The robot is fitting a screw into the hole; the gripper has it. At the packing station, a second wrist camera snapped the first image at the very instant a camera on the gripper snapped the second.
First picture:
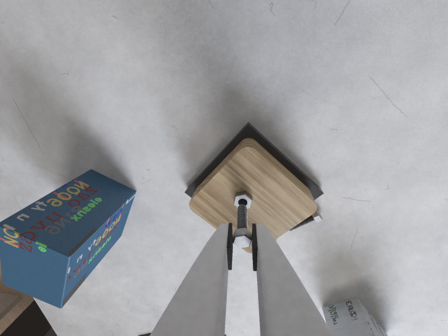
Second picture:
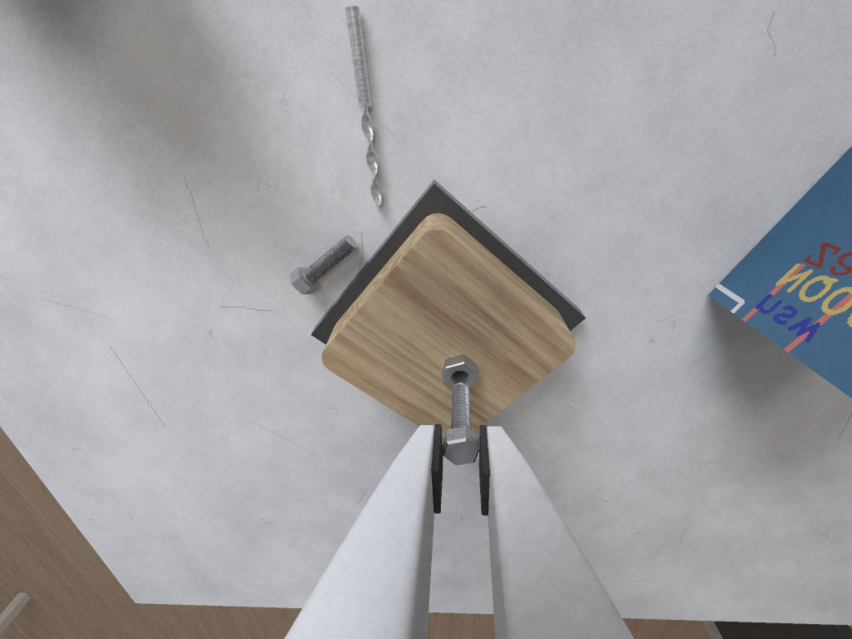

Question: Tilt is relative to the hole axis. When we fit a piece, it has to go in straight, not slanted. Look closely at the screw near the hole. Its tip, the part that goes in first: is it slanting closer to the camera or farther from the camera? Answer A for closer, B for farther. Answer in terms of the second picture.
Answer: B

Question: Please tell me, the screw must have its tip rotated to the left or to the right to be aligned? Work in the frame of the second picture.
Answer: To the left.

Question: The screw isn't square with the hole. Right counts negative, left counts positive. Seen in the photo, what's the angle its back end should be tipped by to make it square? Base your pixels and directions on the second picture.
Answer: -3°
